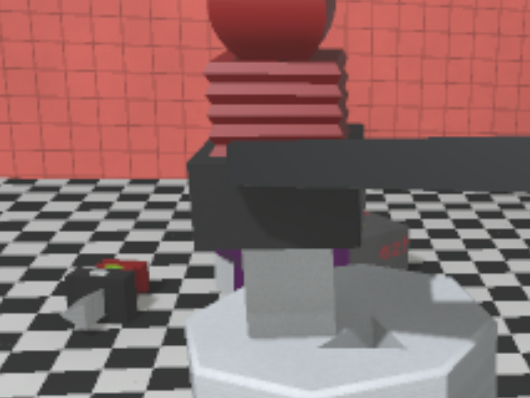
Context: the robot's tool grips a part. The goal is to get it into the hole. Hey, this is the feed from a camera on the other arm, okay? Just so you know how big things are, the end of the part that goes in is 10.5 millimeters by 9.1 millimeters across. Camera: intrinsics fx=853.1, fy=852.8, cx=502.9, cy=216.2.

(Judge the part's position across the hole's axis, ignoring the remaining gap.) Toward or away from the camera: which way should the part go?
Toward the camera
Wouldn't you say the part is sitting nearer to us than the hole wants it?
No
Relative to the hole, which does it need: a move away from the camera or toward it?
toward
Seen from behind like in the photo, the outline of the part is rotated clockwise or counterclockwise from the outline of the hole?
counterclockwise
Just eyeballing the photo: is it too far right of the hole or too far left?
It's too far left.
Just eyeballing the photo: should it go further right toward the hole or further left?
It should go further right.
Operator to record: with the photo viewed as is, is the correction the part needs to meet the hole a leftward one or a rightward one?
Rightward
